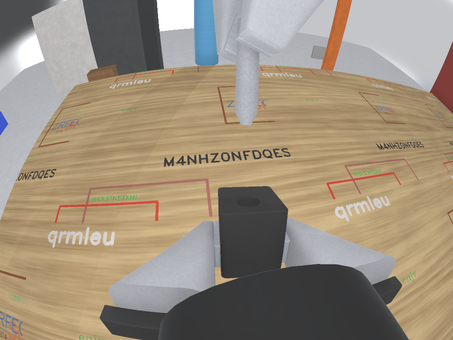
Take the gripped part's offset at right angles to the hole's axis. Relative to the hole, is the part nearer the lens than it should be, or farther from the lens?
Nearer
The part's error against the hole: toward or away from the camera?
Toward
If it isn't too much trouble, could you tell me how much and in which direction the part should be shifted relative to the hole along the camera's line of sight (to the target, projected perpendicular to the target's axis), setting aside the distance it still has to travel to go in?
10.2 mm away from the camera
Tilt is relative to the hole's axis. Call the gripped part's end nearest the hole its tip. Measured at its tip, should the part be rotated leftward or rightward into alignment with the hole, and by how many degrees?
Rightward, 2.0°
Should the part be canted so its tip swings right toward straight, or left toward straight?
Right
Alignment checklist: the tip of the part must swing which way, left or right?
right
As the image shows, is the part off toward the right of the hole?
No
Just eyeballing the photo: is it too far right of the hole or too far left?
It's too far left.
